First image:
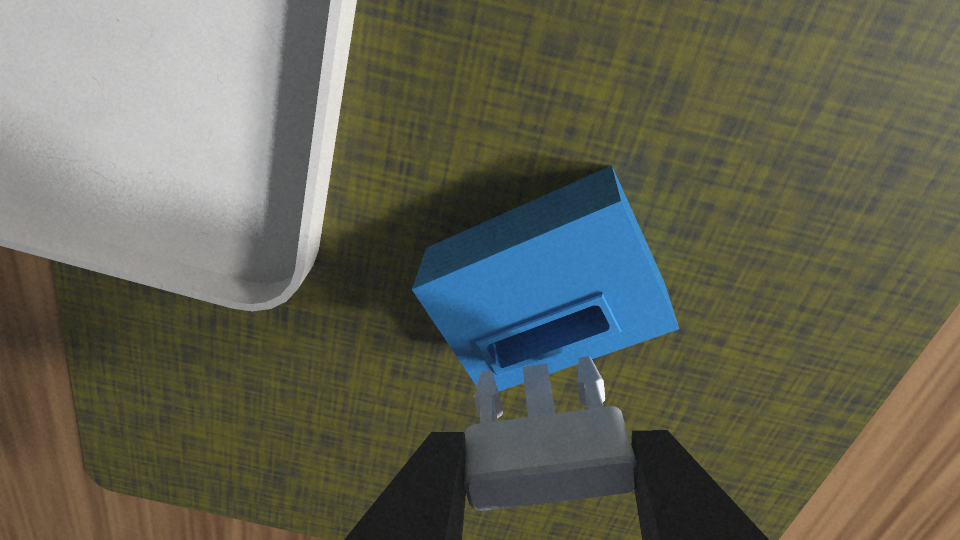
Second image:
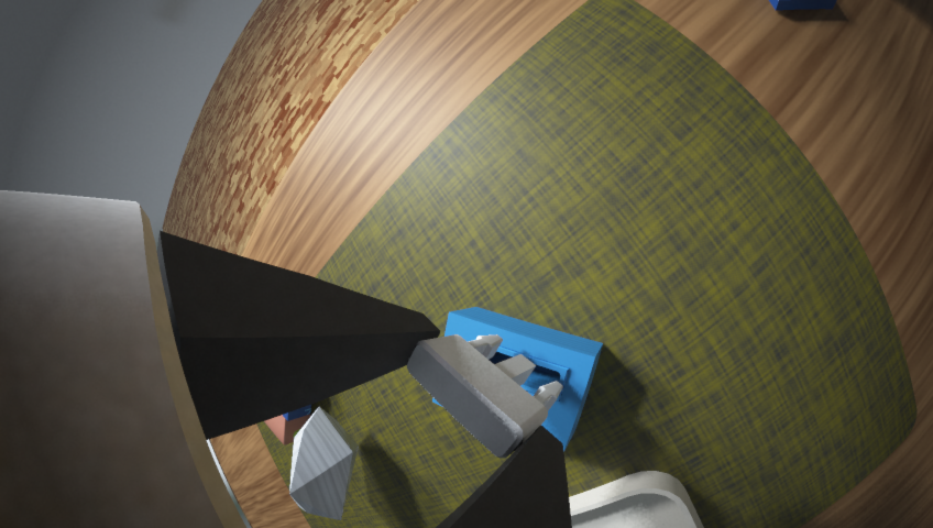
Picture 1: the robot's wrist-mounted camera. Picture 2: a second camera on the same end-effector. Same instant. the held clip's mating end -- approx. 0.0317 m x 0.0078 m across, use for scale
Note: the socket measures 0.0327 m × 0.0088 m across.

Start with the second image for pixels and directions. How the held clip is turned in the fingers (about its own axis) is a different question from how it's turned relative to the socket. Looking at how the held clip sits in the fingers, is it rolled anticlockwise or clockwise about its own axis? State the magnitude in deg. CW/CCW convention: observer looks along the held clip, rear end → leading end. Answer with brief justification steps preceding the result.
Across its leading end, its midline runs from [491, 343] to [557, 395]
Square in the fingers, that would run from [493, 340] to [554, 398]
So it's rolled about 5° anticlockwise
Answer: 5 deg anticlockwise

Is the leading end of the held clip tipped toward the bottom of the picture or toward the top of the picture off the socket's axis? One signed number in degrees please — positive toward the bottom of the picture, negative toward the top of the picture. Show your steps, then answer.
Leading end at [523, 368]
30 mm back along its center line: [471, 392]
If it were straight, that would be at [481, 398]
The difference has a component of 4.1 px toward the top of the picture
At about 3.67 px/mm, that's 4.1 / 3.67 = 1.1 mm
Its rear end leans asin(1.1 / 30) = 2° that way, so its leading end points toward the bottom of the picture
Answer: 2

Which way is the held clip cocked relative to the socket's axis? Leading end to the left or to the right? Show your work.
Leading end at [523, 368]
30 mm back along its center line: [471, 392]
If it were straight, that would be at [481, 398]
The difference has a component of 9.9 px to the left
At about 3.63 px/mm, that's 9.9 / 3.63 = 2.7 mm
Its rear end leans asin(2.7 / 30) = 5° that way, so its leading end points to the right
Answer: right

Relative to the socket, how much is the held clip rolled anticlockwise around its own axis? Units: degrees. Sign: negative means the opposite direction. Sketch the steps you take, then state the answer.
Across its leading end, its midline runs from [491, 343] to [557, 395]
Matched to the socket, that would run from [486, 354] to [563, 383]
So it's rolled about 18° clockwise
Answer: -18

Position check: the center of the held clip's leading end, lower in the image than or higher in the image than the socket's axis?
higher

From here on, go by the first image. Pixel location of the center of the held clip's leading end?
[536, 375]

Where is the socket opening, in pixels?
[546, 337]

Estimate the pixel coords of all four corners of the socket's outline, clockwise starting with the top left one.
[484, 346], [598, 303], [611, 329], [499, 369]

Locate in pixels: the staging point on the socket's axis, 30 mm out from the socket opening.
[547, 418]

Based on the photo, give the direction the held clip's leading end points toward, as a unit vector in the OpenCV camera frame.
[0.00, -0.48, 0.88]

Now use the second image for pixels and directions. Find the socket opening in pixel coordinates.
[514, 369]

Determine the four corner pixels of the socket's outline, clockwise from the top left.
[477, 344], [561, 372], [554, 395], [472, 366]

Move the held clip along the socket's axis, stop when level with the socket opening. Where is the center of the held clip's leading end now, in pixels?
[530, 362]

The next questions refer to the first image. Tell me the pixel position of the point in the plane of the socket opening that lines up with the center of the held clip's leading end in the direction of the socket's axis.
[537, 356]
